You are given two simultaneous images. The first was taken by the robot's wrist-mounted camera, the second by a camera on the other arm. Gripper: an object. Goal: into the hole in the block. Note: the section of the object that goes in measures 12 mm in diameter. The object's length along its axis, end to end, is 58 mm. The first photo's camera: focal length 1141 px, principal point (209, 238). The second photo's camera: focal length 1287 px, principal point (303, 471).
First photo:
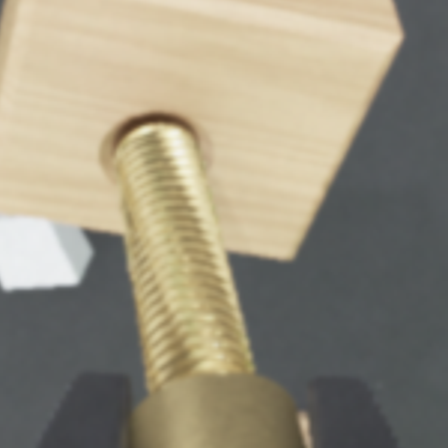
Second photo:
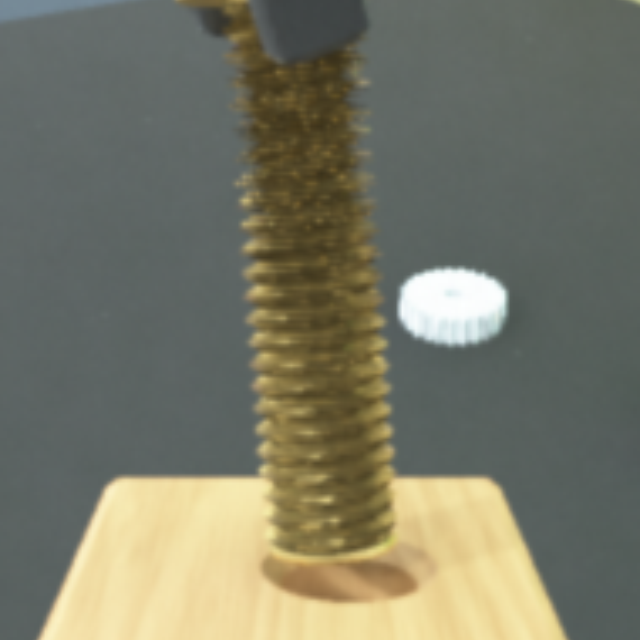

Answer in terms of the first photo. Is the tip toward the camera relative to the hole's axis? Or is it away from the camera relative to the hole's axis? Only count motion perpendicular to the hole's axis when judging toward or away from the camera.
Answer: toward
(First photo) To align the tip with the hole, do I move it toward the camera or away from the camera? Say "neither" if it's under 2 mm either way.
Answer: neither
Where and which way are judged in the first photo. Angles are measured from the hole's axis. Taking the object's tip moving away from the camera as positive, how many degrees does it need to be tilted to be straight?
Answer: -3°
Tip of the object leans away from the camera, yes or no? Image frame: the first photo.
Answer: Yes
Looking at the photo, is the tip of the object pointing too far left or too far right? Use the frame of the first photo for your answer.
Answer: It's pointing too far left.
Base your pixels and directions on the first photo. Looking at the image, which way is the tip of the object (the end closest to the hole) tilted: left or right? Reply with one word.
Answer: left
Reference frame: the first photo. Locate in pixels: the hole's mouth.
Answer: (156, 155)
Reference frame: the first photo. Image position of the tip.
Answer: (157, 157)
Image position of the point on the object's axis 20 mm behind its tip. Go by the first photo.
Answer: (177, 258)
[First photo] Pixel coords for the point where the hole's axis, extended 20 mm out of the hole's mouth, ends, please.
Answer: (162, 262)
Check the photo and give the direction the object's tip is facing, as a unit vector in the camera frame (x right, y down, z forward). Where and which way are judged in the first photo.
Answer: [-0.16, -0.67, 0.73]
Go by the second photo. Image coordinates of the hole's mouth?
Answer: (349, 566)
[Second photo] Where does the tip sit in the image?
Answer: (332, 546)
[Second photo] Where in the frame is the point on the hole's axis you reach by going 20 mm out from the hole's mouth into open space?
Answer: (351, 347)
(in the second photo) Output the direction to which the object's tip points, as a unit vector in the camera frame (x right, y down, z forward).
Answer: [0.08, 0.97, 0.25]
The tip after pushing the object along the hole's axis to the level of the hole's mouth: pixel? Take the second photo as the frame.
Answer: (332, 568)
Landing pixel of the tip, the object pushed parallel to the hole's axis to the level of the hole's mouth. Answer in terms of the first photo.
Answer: (156, 147)
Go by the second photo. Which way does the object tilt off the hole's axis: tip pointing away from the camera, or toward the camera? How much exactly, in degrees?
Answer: 4° toward
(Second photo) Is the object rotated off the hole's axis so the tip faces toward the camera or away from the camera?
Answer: toward
